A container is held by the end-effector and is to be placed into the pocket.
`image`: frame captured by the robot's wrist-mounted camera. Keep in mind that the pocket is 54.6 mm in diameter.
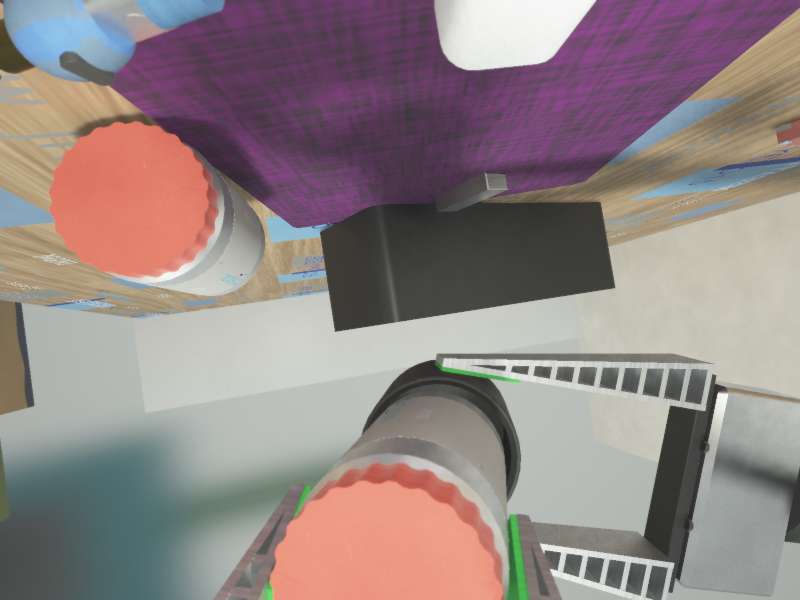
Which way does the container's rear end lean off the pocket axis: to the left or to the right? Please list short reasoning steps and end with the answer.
Leading end at (434, 458)
50 mm back along its center line: (414, 512)
If it were straight, that would be at (426, 514)
The difference has a component of 11.6 px to the left
At about 3.55 px/mm, that's 11.6 / 3.55 = 3.3 mm
Its rear end leans asin(3.3 / 50) = 4° that way, so its leading end points to the right
Answer: Left
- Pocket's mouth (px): (438, 456)
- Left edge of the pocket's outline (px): (368, 444)
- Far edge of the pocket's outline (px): (428, 526)
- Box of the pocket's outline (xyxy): [367, 385, 511, 527]
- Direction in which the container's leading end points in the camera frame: [0.18, -0.02, 0.98]
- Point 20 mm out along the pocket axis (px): (436, 475)
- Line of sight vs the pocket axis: 18 degrees
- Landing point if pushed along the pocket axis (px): (435, 456)
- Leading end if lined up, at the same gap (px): (438, 459)
